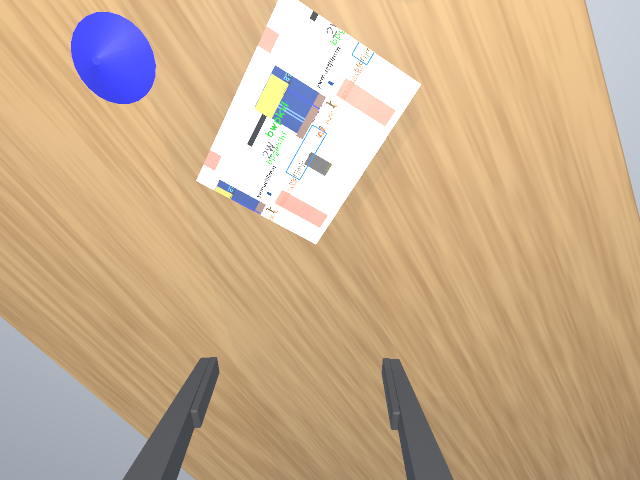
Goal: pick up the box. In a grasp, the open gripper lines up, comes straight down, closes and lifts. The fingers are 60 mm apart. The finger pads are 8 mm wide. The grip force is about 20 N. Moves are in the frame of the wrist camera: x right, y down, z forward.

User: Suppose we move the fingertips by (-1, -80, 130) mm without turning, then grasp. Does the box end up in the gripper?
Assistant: No
